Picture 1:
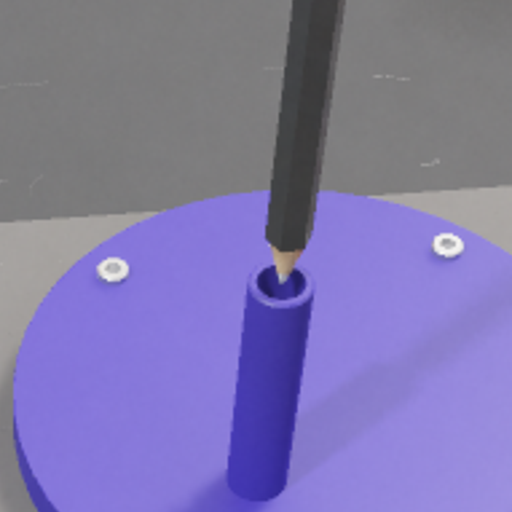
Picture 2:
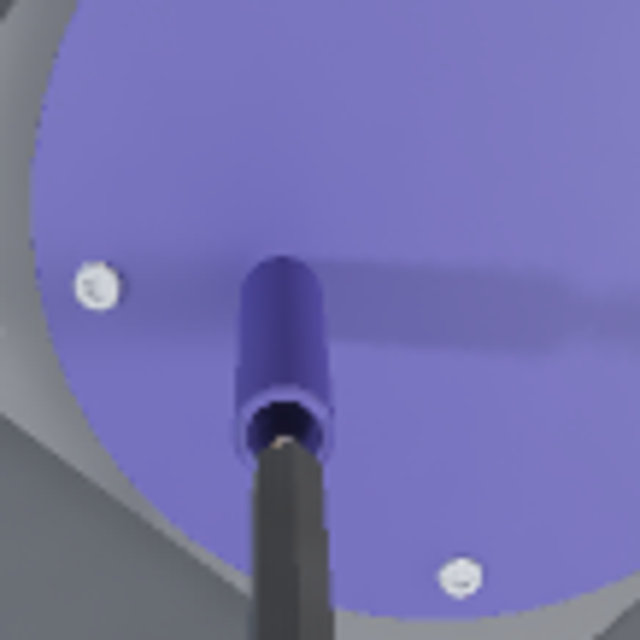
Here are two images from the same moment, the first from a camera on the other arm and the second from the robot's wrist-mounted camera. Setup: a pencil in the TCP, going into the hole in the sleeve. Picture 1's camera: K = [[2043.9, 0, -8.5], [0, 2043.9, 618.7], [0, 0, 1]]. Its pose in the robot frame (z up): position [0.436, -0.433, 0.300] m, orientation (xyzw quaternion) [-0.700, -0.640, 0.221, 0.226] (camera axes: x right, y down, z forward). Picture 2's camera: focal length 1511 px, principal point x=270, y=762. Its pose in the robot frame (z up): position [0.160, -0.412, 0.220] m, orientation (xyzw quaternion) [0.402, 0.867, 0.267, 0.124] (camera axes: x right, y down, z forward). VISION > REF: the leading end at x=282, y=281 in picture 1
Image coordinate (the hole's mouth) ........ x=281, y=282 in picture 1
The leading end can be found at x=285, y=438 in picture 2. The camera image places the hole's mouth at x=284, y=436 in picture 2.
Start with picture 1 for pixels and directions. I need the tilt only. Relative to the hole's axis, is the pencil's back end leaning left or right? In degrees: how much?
0 deg
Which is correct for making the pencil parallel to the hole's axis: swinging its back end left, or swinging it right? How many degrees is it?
0 deg
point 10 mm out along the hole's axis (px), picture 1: x=287, y=234
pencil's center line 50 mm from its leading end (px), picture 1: x=317, y=17
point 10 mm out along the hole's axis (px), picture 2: x=284, y=475
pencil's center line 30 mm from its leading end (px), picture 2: x=288, y=570
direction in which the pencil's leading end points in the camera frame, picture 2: [0.00, -0.56, 0.83]
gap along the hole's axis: 0 mm
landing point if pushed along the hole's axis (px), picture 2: x=285, y=437
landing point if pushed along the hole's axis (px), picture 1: x=282, y=281
